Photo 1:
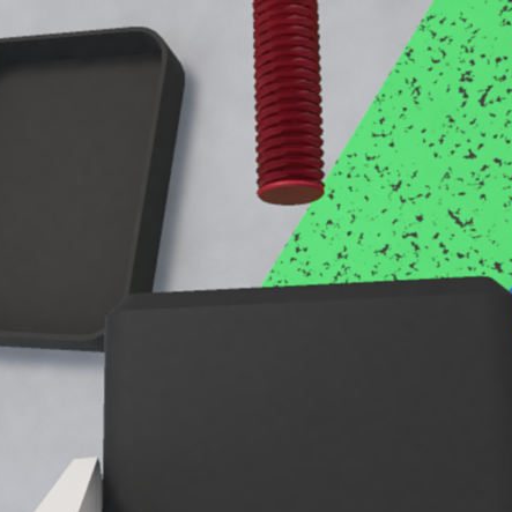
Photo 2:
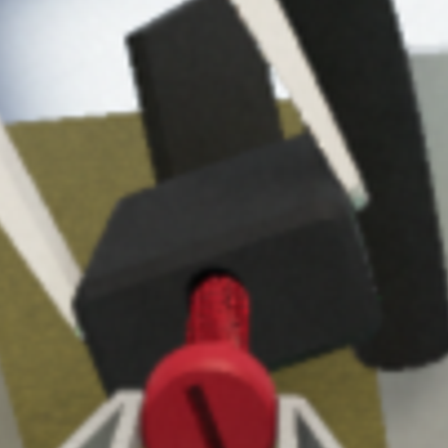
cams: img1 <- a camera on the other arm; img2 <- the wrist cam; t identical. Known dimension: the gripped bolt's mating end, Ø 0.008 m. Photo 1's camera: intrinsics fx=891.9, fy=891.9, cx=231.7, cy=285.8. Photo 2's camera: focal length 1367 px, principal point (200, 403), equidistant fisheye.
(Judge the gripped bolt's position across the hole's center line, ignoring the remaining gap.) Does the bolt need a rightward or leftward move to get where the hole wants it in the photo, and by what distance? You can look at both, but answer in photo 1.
Rightward, 2.1 mm

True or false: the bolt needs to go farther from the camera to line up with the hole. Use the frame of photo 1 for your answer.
True

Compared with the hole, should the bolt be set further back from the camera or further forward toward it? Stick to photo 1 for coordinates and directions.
Further back

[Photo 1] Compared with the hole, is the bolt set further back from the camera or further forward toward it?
Further forward
